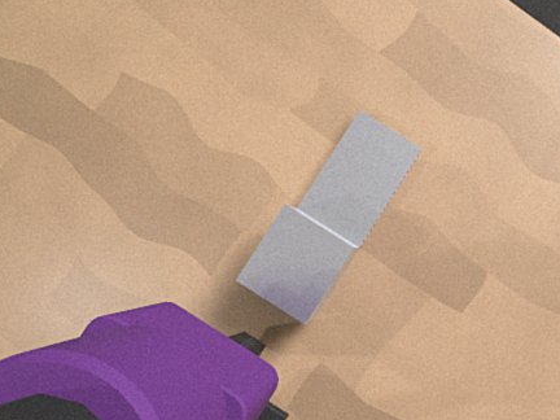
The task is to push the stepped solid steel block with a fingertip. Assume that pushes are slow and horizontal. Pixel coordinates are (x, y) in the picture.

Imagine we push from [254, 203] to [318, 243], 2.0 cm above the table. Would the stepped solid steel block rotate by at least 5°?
No
